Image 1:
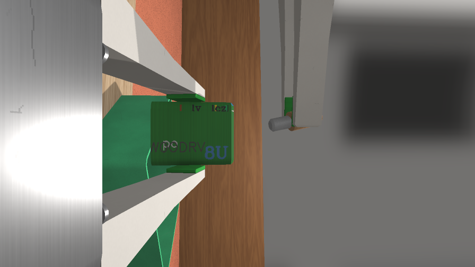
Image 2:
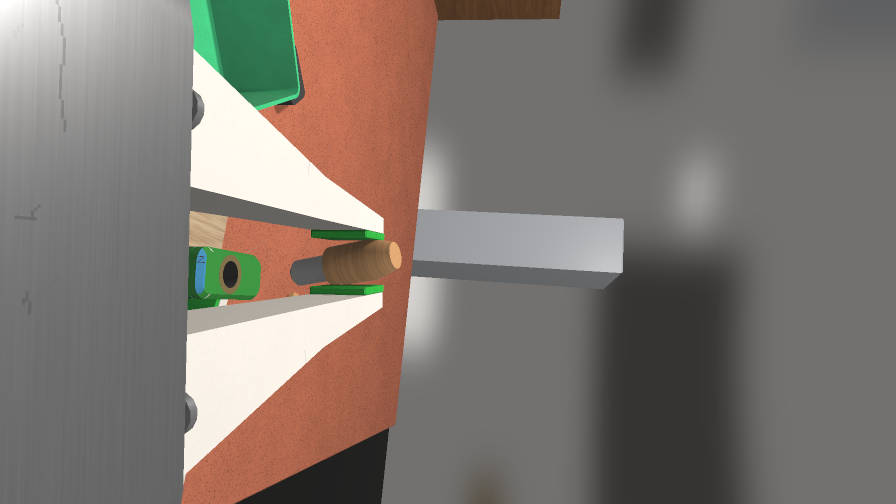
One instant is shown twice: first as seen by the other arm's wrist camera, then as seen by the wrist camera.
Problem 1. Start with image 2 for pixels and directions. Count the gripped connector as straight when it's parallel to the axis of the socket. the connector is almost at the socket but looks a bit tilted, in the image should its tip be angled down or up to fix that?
its tip should be angled up.

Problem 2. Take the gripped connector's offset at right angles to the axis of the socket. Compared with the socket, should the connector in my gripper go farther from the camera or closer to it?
It should go farther from the camera.

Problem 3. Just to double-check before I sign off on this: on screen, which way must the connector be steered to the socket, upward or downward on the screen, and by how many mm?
Downward, 0.6 mm

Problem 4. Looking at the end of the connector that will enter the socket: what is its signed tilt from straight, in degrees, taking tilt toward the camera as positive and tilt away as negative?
-11°
